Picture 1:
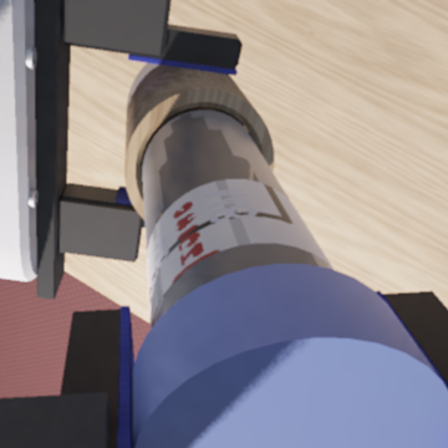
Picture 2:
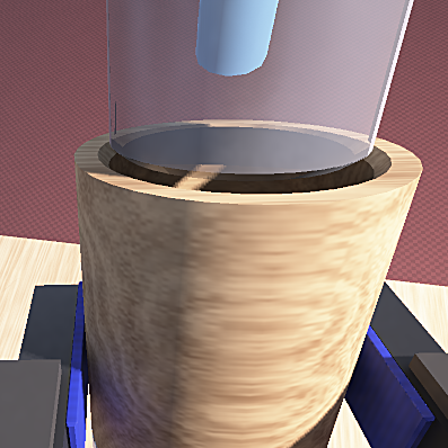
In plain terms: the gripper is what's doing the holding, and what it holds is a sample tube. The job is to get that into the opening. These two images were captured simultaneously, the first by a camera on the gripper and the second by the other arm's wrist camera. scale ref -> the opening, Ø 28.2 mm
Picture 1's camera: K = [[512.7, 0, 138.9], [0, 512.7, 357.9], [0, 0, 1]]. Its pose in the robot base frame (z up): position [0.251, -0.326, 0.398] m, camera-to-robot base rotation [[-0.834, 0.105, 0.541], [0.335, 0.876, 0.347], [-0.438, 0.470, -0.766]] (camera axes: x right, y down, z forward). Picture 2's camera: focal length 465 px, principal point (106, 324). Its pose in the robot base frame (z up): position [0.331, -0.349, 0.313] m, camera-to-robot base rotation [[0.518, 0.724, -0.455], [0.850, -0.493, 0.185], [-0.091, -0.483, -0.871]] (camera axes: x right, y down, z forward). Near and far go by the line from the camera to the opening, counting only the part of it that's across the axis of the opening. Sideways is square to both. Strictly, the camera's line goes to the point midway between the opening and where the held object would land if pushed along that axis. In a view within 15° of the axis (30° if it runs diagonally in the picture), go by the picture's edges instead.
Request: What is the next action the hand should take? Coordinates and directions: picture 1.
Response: It's lined up and straight, so slide it straight in.
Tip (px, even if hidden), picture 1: (199, 170)
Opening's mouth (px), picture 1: (199, 171)
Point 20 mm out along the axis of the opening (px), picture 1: (208, 204)
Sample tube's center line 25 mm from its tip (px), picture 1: (212, 213)
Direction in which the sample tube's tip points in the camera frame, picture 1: [-0.01, -0.63, 0.78]
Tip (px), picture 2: (232, 148)
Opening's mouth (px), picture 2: (235, 150)
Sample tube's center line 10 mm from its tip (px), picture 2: (245, 43)
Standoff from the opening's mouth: 0 mm
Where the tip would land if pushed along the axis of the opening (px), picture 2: (232, 150)
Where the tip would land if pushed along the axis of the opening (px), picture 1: (199, 170)
